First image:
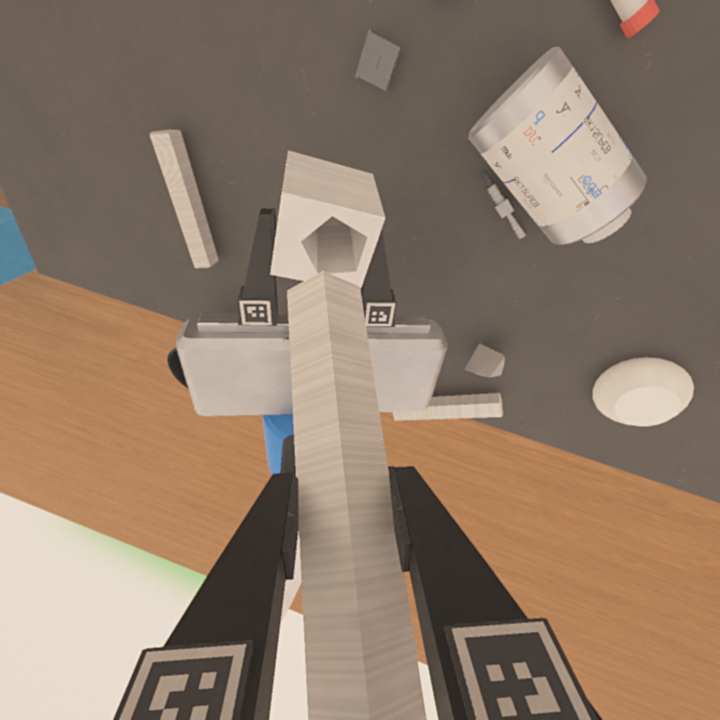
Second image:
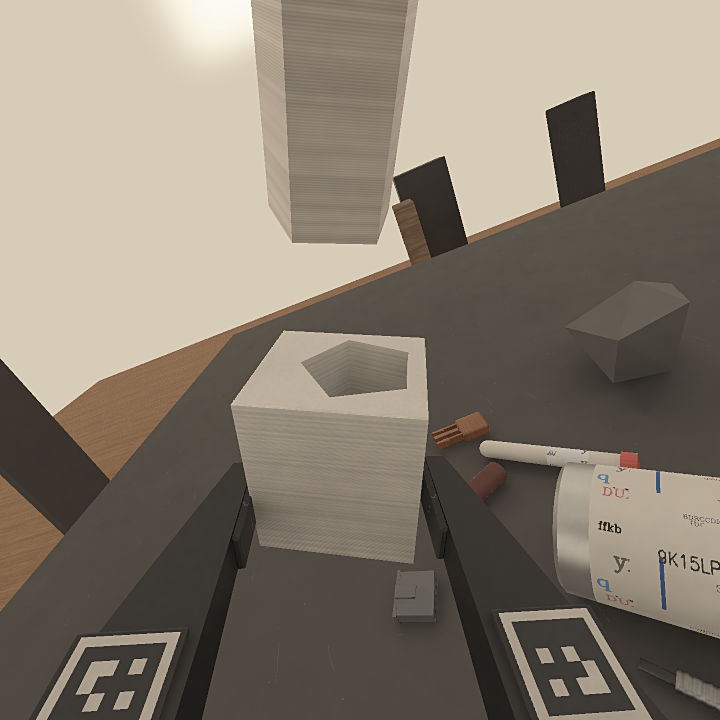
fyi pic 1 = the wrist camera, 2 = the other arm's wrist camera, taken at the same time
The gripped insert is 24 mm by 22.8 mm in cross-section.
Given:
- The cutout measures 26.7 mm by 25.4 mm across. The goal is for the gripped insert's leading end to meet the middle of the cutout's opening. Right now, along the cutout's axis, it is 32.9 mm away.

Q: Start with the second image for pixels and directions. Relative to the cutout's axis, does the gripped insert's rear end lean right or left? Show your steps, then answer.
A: Leading end at [331, 216]
20 mm back along its center line: [335, 92]
If it were straight, that would be at [326, 90]
The difference has a component of 9.7 px right
At about 6.22 px/mm, that's 9.7 / 6.22 = 1.6 mm
Its rear end leans asin(1.6 / 20) = 5° that way, so its leading end points left
=> Right
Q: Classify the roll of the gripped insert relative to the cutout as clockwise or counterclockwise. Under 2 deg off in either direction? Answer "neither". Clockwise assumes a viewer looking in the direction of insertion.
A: Clockwise
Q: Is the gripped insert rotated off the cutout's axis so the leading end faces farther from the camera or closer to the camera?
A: Farther
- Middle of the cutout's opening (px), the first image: [335, 249]
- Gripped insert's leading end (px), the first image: [324, 295]
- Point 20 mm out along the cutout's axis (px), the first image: [337, 277]
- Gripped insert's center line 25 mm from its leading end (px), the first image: [330, 360]
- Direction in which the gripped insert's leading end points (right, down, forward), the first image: [-0.12, -0.89, 0.45]
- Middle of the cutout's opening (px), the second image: [358, 366]
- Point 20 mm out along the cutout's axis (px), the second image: [358, 282]
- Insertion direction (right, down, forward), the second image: [0.00, 0.87, 0.49]
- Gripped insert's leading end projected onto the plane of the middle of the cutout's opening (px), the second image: [336, 364]
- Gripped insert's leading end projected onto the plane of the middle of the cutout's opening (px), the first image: [322, 246]
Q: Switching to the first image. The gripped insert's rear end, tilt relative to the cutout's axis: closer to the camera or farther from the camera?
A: Farther
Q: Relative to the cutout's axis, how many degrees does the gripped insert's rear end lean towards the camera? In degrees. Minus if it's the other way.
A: -17
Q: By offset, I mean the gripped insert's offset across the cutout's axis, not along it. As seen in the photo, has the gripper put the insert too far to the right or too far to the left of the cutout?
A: It has put it too far to the left.
